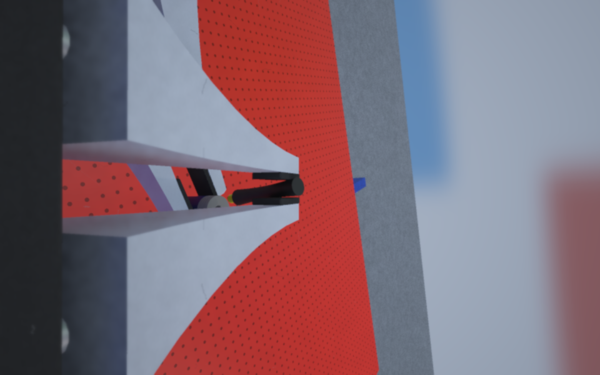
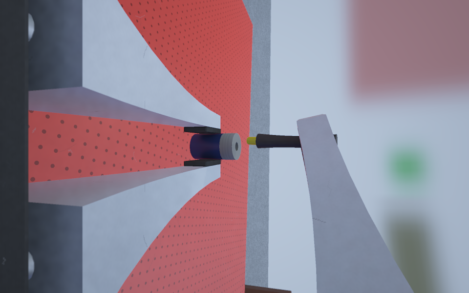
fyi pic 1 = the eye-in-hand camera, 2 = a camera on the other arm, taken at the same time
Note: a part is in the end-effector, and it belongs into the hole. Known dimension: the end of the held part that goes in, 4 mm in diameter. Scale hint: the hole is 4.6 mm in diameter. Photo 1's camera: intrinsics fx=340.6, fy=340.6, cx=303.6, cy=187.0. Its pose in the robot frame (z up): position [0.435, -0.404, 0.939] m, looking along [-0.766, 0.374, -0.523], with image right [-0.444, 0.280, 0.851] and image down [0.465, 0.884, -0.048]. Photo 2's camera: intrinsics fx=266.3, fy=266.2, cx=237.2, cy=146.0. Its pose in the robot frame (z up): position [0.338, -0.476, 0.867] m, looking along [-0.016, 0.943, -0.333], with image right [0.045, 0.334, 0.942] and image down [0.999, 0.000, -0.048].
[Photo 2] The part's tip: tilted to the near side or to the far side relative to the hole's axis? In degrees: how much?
8 degrees to the far side
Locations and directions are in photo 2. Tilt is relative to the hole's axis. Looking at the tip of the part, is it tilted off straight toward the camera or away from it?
Away
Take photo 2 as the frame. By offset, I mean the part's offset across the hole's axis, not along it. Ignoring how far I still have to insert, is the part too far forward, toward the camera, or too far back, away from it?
It's too far forward.
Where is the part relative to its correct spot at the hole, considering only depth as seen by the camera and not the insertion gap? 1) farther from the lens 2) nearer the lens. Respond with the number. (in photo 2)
2
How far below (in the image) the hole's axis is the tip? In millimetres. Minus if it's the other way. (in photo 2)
-3
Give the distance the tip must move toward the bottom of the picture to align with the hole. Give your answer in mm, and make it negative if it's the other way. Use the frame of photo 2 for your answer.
3
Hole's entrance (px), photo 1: (218, 210)
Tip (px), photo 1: (230, 198)
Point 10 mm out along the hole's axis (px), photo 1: (233, 210)
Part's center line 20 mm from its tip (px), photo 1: (260, 193)
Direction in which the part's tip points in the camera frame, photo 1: [-0.77, 0.14, 0.63]
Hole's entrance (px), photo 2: (236, 146)
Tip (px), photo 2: (247, 140)
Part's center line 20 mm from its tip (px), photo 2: (287, 141)
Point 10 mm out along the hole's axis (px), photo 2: (255, 146)
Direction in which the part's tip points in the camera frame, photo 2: [-0.89, -0.03, 0.46]
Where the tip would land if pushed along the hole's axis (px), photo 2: (233, 140)
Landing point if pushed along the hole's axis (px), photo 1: (219, 199)
